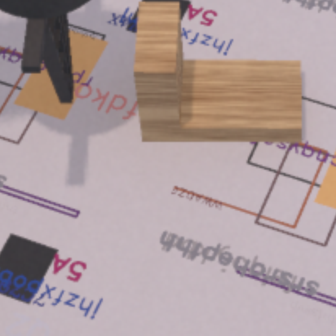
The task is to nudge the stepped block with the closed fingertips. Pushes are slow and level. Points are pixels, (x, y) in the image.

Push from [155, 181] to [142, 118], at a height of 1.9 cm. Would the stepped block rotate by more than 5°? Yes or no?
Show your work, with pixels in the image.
In the image, it goes mostly up.
The center of mass is at [192, 84]. Projected to the push's height, it's at [193, 88].
The push's line passes left of the center of mass.
Pushing up, left of the center of mass, turns it clockwise.
Answer: Yes
